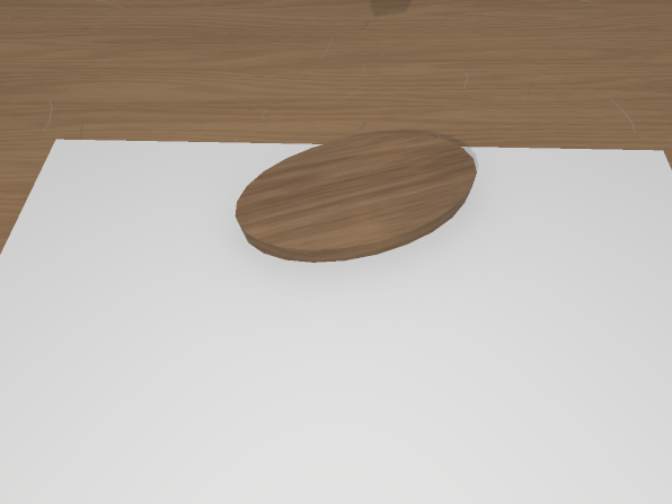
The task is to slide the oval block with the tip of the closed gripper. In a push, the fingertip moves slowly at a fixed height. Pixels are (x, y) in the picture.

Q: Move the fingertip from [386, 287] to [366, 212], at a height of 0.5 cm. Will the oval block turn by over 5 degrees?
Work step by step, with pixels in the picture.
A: In the picture, it goes mostly up.
The center of mass is at [358, 194].
The push's line passes through the center of mass.
Pushing up, through the center of mass, slides it with almost no turn.
Answer: No
